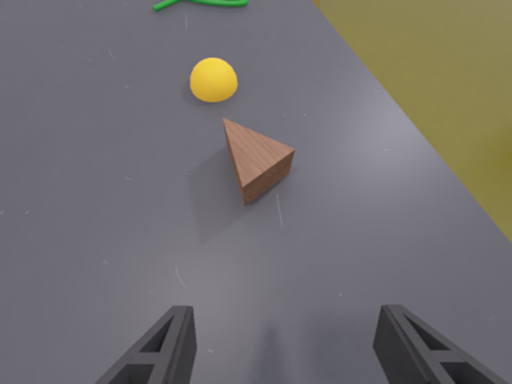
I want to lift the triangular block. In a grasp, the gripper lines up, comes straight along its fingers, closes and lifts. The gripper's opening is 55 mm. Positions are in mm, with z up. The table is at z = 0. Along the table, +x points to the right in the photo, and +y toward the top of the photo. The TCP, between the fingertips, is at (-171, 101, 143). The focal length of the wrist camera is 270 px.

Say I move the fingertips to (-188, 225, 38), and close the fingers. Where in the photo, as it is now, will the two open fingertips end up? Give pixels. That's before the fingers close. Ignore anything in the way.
(213, 156) and (278, 156)

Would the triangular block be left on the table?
Yes.
